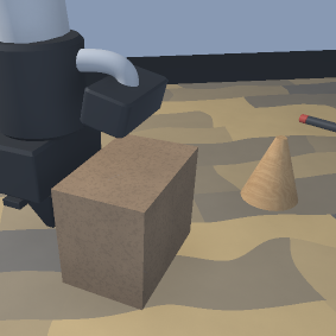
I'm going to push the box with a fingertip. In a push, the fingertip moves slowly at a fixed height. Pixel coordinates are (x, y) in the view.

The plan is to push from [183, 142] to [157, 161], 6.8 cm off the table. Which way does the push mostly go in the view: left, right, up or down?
left

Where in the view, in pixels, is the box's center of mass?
[131, 214]

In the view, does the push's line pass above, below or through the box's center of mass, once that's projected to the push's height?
Through it

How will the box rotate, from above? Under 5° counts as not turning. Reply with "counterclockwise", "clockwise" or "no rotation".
no rotation
